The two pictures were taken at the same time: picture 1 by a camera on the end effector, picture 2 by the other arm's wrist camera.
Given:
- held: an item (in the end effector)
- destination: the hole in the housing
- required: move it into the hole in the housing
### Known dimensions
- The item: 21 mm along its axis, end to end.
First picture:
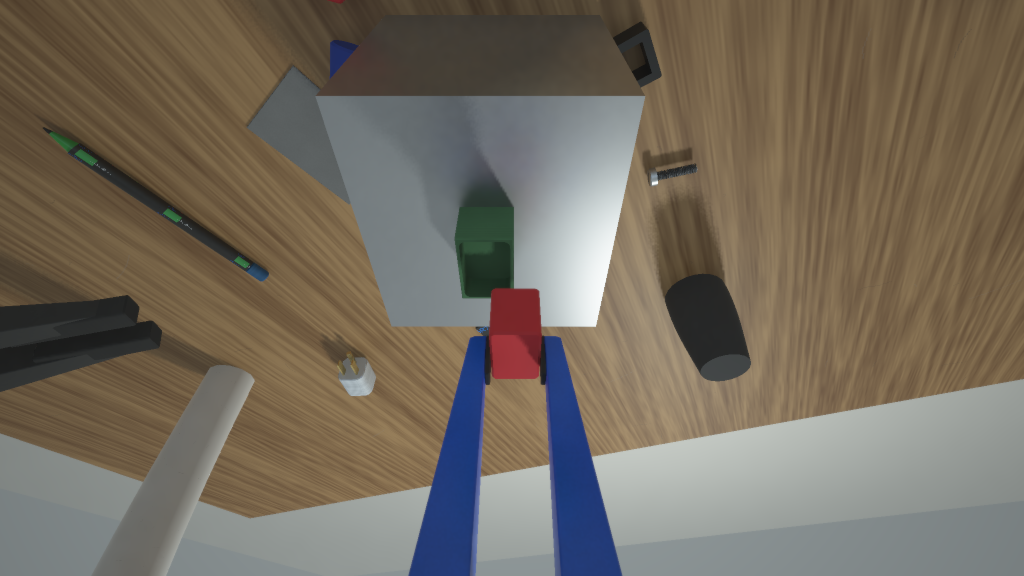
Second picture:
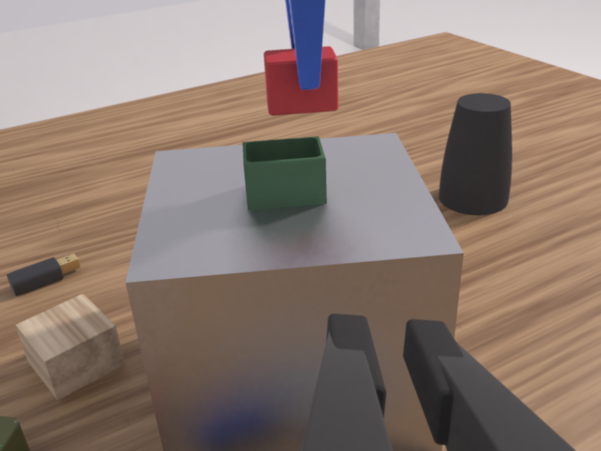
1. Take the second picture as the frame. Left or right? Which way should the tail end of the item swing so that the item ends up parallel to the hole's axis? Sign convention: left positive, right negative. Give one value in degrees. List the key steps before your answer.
Leading end at (301, 106)
10 mm back along its center line: (300, 82)
If it were straight, that would be at (300, 82)
The difference has a component of 0.0 px left
At about 2.54 px/mm, that's 0.0 / 2.54 = 0.0 mm
Its tail end leans asin(0.0 / 10) = 0° that way
=> 0

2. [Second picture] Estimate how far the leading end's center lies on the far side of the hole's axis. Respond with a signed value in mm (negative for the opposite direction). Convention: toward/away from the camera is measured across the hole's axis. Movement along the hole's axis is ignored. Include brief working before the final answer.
The second picture: leading end at (301, 106), hole at (282, 149)
The first picture: leading end at (515, 312), hole at (486, 271)
Let g be the gap along the axis, d the offset away from the second picture's camera, and s the offset to the right in the second picture
s ≈ 8.5 mm
In the second picture it looks 16.8 mm out along the axis: 0.91 g + 0.42 d - 0.01 s = 16.8
In the first picture it looks 12.2 mm across the axis (right is positive): 1.0 d + 0.04 s = 12.2
Solving: g = 13.1 mm, d = 11.9 mm
=> +11.9
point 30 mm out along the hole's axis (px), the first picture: (481, 331)
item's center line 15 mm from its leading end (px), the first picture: (515, 344)
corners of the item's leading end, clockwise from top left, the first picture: (493, 288), (537, 288), (534, 333), (495, 333)
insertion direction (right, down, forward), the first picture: [0.00, -0.71, 0.70]
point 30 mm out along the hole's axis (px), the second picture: (278, 75)
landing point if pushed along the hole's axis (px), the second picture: (303, 136)
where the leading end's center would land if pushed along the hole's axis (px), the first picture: (515, 288)
